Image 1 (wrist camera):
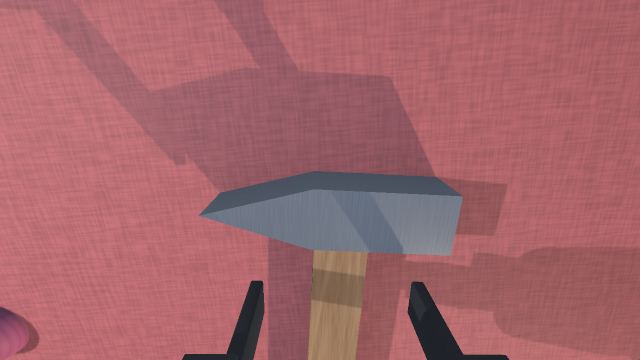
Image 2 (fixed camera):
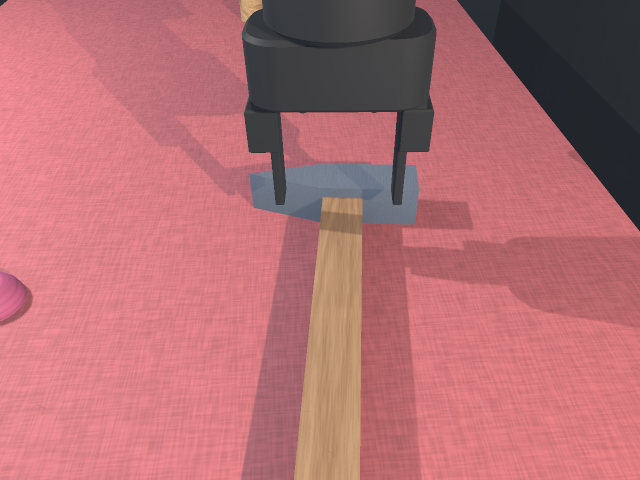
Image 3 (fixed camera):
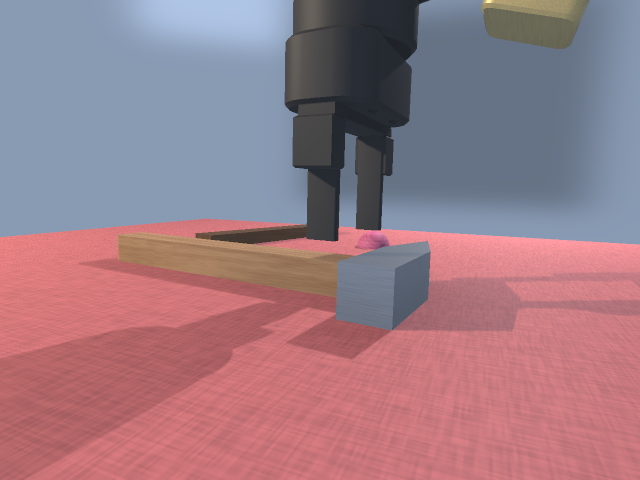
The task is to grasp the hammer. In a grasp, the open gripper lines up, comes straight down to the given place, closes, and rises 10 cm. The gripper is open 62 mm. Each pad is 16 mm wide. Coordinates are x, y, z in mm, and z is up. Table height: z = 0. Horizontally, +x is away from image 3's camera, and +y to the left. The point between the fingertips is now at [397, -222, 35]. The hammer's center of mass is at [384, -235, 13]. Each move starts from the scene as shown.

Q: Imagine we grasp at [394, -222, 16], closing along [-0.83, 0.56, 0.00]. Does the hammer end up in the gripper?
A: Yes.

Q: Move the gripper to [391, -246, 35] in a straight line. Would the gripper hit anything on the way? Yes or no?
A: No

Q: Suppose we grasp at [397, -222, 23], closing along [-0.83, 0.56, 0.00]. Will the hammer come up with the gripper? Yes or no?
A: No

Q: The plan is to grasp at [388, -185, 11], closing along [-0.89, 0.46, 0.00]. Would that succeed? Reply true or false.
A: false

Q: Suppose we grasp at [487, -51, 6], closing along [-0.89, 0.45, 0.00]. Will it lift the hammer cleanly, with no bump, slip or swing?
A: No

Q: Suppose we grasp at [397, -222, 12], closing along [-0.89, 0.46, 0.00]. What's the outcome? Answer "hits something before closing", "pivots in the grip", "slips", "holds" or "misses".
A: holds
